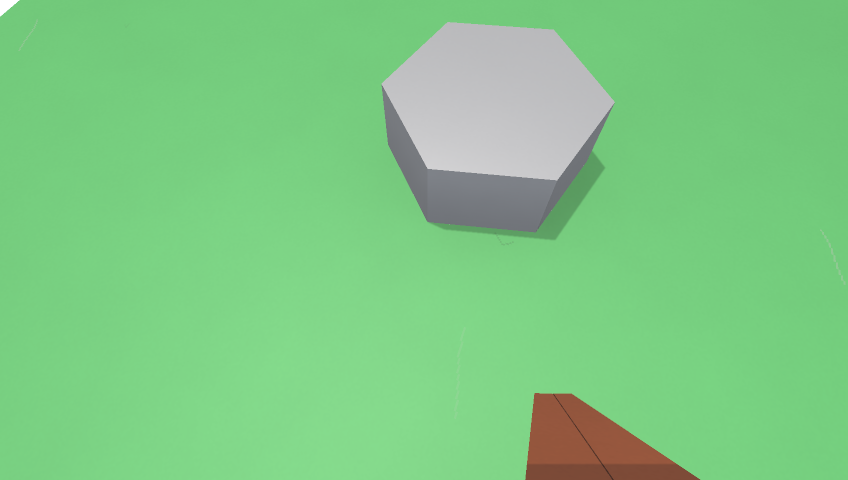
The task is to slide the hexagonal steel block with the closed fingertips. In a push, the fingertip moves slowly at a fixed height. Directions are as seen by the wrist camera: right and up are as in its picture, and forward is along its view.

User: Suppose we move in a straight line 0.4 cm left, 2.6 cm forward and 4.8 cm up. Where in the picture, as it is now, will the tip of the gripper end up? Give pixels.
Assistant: (503, 169)

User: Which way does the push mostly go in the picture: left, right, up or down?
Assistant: up

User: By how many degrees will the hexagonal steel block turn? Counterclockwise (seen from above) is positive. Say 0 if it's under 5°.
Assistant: 0

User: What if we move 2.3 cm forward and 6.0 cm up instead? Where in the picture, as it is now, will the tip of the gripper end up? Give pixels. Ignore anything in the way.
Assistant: (523, 115)
